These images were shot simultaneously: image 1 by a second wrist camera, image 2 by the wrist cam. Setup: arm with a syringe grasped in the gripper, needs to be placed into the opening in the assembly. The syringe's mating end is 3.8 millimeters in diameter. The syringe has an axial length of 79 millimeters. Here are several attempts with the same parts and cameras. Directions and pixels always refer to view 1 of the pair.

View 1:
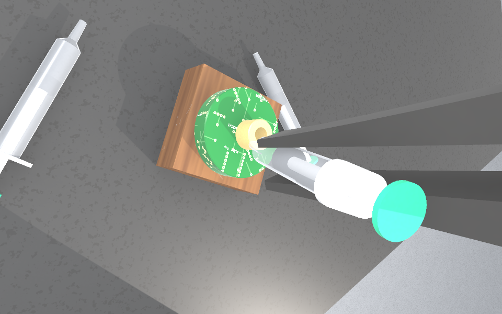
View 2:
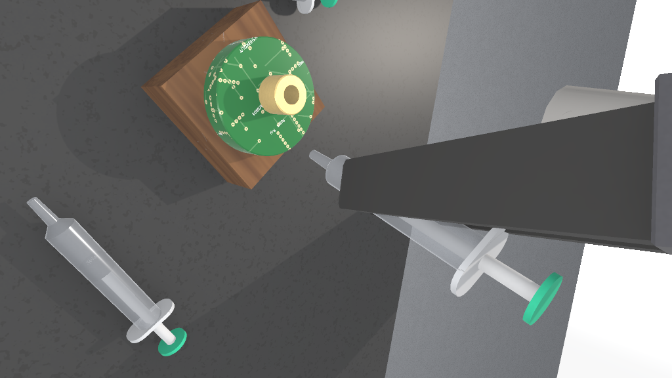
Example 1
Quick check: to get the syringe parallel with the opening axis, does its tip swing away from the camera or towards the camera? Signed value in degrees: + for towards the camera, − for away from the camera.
+14

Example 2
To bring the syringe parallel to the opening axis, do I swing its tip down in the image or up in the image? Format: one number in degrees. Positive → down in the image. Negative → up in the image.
+9

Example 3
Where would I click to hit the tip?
(252, 144)

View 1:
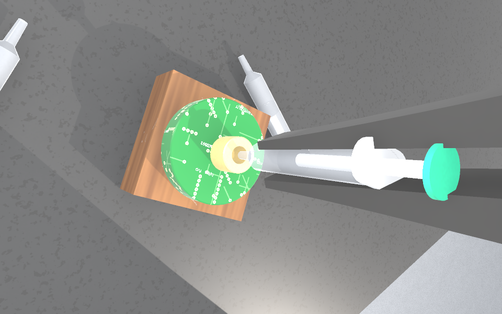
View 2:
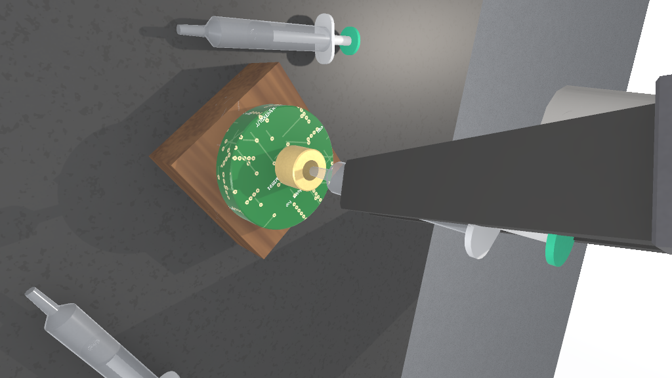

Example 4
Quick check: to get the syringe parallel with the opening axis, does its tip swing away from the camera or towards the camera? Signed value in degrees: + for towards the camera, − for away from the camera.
0

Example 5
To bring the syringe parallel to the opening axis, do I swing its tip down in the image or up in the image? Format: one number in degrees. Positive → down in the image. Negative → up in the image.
0

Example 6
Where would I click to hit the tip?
(241, 155)
